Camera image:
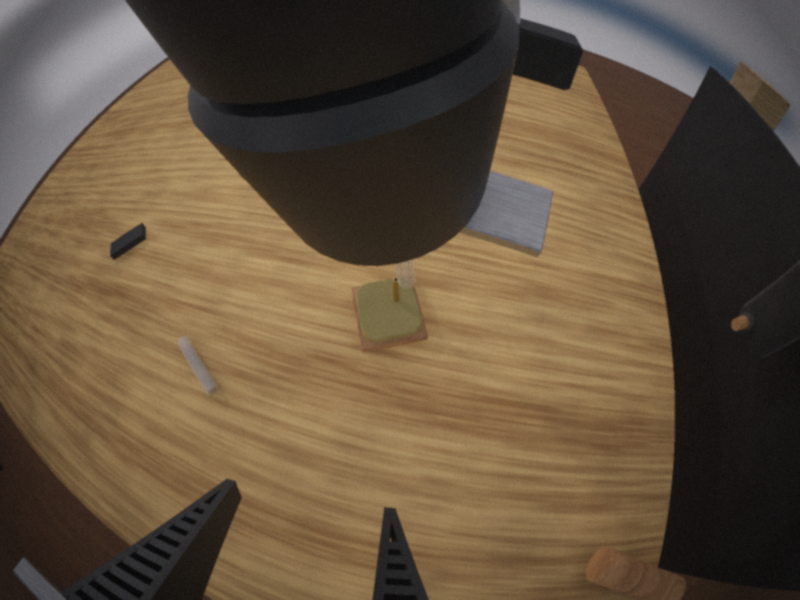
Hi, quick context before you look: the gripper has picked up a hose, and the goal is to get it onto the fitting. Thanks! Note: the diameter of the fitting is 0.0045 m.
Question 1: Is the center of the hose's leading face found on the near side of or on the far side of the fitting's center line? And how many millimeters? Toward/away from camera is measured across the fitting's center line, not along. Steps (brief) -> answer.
Leading end at (407, 281), fitting at (395, 279)
Gap along the axis ≈ 0.7 mm
Pushed straight on, it lands at (407, 282)
Its miss has a component of 2.6 px to the near side
Scale that way ≈ 1.41 px/mm
Offset = 2.6 / 1.41 = 1.8 mm
Final answer: Near side, 1.8 mm
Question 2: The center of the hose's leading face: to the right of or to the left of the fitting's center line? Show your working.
Leading end at (407, 281), fitting at (395, 279)
Gap along the axis ≈ 0.7 mm
Pushed straight on, it lands at (407, 282)
Its miss has a component of 11.2 px right
Scale that way ≈ 1.64 px/mm
Offset = 11.2 / 1.64 = 6.8 mm
Final answer: Right
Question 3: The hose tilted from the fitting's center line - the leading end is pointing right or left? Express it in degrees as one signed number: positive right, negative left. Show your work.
Leading end at (407, 281)
10 mm back along its center line: (405, 272)
If it were straight, that would be at (407, 272)
The difference has a component of 1.7 px left
At about 1.72 px/mm, that's 1.7 / 1.72 = 1.0 mm
Its back end leans asin(1.0 / 10) = 6° that way, so its leading end points right
Final answer: 6
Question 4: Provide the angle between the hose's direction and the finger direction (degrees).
17°
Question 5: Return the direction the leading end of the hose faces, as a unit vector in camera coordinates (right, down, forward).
[0.09, 0.50, 0.86]
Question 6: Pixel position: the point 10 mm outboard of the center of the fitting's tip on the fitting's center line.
(395, 270)
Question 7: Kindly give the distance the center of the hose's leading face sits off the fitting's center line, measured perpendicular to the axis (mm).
7.1 mm
